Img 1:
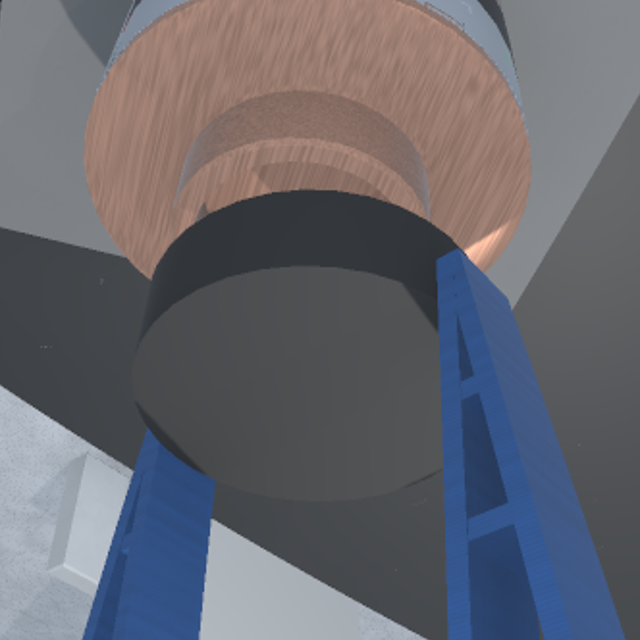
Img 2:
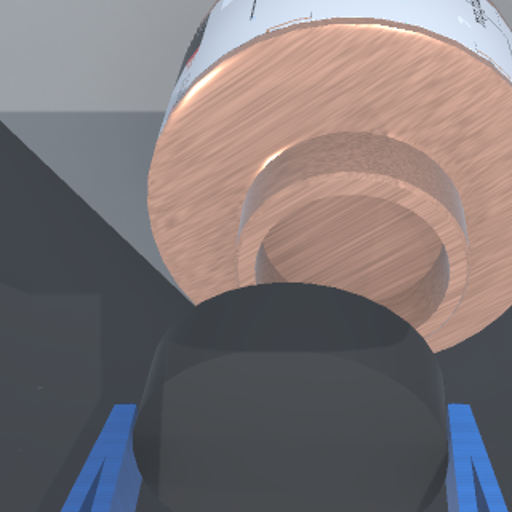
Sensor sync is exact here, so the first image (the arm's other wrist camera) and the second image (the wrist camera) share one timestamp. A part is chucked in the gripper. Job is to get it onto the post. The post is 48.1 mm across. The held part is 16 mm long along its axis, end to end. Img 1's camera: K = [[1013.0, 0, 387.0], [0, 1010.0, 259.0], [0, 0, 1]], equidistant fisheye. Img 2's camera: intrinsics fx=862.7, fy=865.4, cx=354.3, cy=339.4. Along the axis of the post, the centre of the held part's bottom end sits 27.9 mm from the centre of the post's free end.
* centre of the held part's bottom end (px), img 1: (316, 321)
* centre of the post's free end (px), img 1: (299, 246)
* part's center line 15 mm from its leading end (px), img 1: (313, 395)
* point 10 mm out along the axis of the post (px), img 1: (296, 285)
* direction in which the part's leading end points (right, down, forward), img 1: [-0.02, -0.67, 0.74]
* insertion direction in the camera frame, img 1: [0.00, -0.68, 0.73]
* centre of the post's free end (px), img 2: (352, 276)
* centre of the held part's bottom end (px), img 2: (297, 394)
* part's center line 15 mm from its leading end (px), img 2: (291, 458)
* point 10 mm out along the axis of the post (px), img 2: (352, 309)
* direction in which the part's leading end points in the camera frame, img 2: [0.03, -0.69, 0.73]
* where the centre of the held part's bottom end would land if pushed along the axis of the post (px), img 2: (305, 294)
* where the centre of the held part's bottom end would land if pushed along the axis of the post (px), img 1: (324, 206)

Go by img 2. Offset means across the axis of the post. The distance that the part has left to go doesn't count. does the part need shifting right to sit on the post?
yes

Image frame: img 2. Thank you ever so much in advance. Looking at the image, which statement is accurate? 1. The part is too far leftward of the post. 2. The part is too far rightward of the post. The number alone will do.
1

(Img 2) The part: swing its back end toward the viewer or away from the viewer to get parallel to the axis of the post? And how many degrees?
0°

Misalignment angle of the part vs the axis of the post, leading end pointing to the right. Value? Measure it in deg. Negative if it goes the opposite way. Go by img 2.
1

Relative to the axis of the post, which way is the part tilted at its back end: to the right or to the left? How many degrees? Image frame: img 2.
left, 1°

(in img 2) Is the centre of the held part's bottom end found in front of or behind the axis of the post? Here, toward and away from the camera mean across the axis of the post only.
behind

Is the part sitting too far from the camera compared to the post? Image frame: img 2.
Yes
